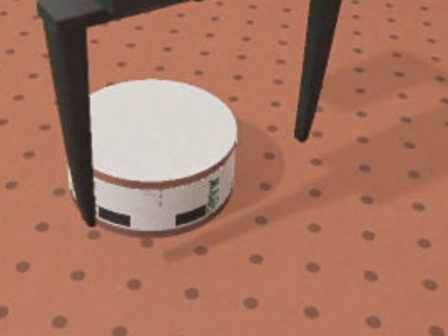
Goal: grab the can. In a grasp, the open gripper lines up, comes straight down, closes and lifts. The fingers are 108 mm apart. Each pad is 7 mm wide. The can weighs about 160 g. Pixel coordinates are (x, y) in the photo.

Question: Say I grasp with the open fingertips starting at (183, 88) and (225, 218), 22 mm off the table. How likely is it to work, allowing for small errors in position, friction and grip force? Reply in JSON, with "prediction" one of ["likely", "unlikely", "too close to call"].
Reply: {"prediction": "too close to call"}
